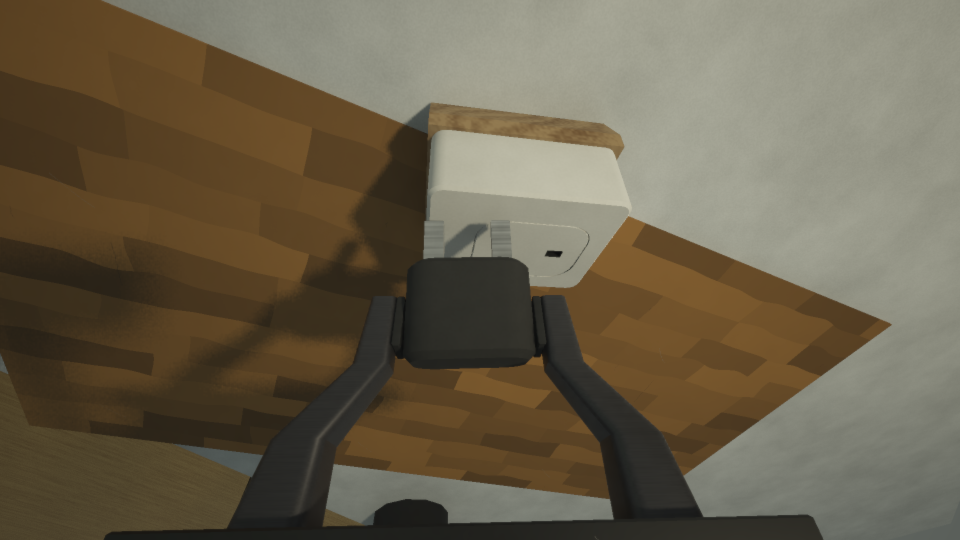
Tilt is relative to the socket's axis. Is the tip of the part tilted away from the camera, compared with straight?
No
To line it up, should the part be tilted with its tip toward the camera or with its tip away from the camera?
Tilt it 10° with its tip away from the camera.
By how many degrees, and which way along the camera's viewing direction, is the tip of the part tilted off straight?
10° toward the camera
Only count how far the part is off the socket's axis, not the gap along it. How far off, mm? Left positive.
21.4 mm
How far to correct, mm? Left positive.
-21.4 mm
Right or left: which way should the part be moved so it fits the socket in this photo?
right
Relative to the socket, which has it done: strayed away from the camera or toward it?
toward
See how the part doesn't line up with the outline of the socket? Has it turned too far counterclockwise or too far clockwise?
counterclockwise
